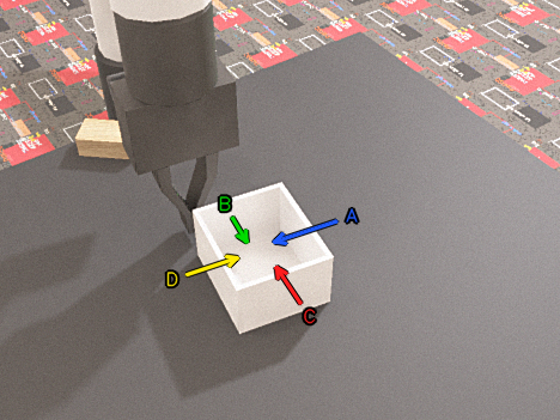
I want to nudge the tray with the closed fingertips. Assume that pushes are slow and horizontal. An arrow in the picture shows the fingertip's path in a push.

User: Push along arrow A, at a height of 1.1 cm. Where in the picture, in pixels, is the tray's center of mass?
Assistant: (261, 260)

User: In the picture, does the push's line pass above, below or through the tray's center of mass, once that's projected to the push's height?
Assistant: Above it

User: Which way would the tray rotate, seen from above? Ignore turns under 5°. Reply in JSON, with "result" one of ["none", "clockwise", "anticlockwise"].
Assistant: {"result": "anticlockwise"}
